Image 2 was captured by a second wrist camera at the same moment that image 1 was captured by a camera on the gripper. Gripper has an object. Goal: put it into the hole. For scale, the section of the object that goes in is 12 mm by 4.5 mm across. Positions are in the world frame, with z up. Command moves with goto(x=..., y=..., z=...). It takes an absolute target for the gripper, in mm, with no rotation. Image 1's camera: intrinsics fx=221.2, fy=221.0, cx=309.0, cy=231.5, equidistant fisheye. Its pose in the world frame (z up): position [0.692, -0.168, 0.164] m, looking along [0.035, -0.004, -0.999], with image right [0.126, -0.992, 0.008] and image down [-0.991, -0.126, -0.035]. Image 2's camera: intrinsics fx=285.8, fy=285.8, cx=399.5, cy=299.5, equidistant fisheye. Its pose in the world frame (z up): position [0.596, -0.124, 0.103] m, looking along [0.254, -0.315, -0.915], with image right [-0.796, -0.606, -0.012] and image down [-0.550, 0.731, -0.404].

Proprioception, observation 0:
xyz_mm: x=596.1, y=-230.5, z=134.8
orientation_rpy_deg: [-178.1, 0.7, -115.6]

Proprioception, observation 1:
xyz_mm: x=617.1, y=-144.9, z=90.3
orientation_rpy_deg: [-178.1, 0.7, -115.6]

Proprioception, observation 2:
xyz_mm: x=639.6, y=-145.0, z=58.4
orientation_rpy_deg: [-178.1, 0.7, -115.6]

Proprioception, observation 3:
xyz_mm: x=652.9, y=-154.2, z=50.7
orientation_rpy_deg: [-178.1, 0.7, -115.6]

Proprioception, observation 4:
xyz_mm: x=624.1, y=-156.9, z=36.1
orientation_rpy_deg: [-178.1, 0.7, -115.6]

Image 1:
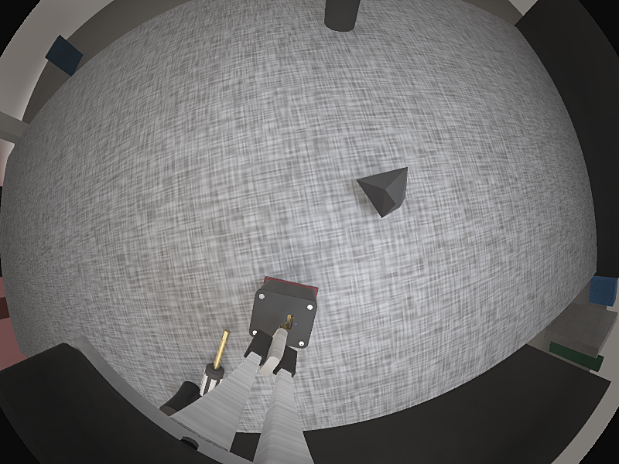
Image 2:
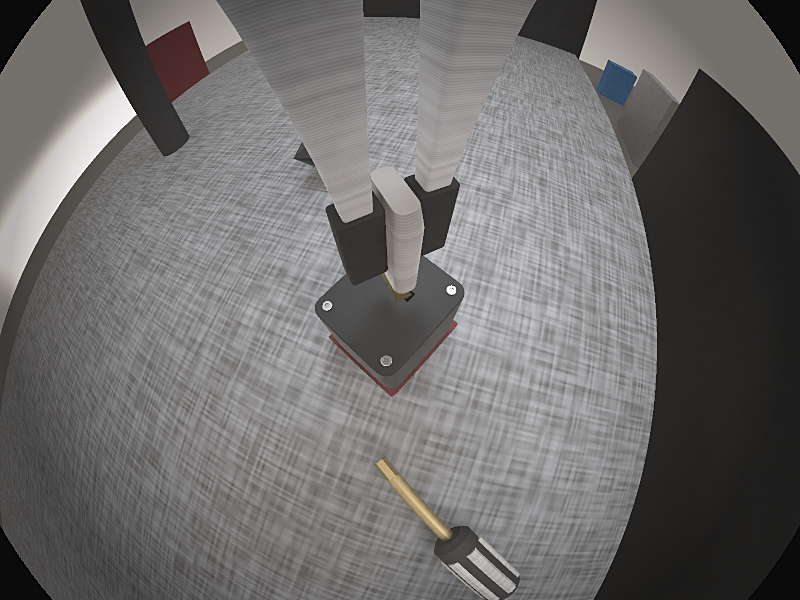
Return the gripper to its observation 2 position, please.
goto(x=639.6, y=-145.0, z=58.4)

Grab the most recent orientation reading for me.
[-178.1, 0.7, -115.6]

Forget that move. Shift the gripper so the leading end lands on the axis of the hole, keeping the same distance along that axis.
goto(x=626.3, y=-162.4, z=36.1)
